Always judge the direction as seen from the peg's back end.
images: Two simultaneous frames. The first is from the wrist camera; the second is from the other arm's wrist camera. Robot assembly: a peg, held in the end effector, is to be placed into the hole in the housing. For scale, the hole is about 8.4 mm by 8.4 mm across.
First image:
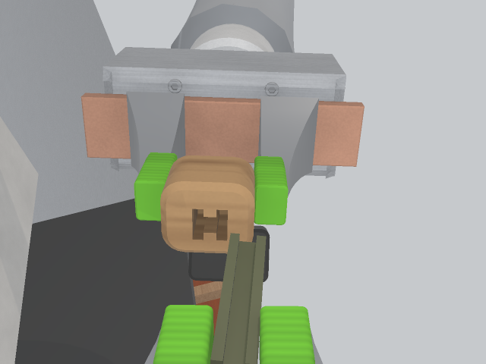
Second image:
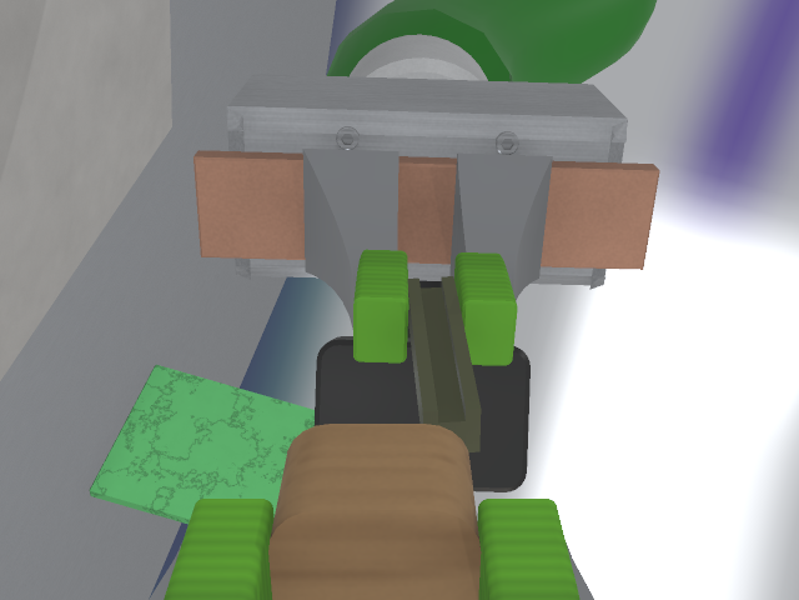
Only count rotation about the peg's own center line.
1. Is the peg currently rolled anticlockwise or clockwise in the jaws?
clockwise
